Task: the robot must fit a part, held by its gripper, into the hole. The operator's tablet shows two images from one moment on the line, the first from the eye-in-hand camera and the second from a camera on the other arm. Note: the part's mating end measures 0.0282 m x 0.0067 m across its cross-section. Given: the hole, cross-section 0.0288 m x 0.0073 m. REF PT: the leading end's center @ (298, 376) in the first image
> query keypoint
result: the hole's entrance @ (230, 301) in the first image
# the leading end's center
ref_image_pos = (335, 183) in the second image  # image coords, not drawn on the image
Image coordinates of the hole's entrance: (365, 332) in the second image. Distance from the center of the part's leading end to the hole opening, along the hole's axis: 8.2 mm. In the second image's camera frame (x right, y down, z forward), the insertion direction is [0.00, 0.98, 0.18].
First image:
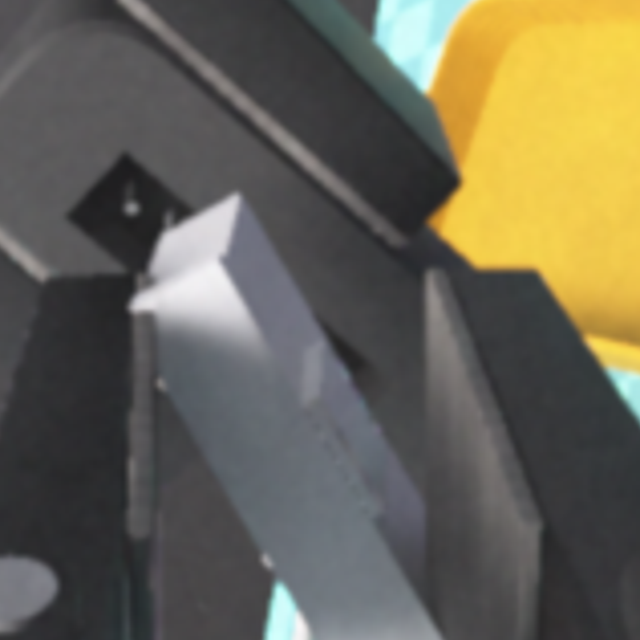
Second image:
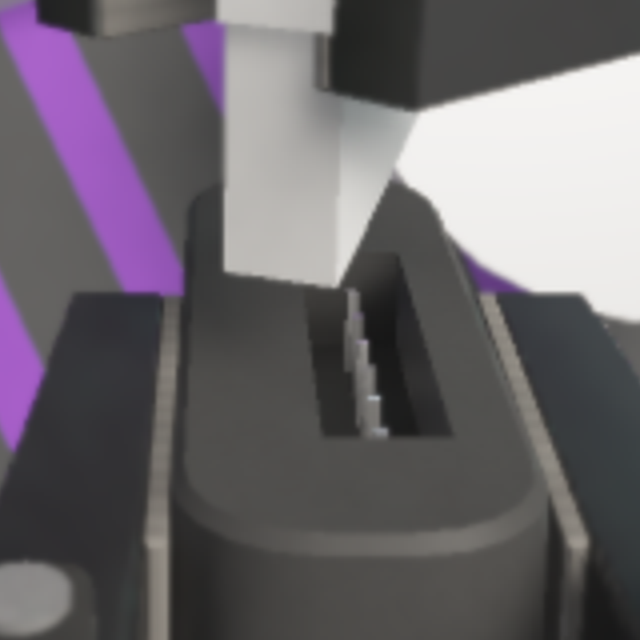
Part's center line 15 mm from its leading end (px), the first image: (290, 467)
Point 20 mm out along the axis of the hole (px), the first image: (237, 430)
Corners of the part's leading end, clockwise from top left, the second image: (335, 100), (424, 110), (336, 292), (224, 275)
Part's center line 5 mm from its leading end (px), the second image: (337, 113)
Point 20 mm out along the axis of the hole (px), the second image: (370, 25)
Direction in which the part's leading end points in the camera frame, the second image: [0.00, 0.95, 0.30]
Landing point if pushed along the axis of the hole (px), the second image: (333, 302)
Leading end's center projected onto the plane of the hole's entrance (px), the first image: (292, 326)
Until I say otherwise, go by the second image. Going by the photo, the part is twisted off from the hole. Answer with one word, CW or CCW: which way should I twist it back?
CCW
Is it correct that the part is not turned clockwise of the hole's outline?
No
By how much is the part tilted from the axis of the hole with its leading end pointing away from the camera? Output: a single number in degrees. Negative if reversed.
7
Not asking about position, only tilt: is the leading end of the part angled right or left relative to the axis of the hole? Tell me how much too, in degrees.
Left, 1 degree
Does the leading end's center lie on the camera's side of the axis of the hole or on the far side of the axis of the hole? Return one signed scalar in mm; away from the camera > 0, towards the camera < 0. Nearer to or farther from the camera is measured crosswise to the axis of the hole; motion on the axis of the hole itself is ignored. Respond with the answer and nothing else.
5
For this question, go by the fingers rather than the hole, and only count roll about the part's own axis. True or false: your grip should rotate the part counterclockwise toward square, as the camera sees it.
False
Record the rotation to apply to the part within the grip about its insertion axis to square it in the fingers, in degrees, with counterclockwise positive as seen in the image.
-30°
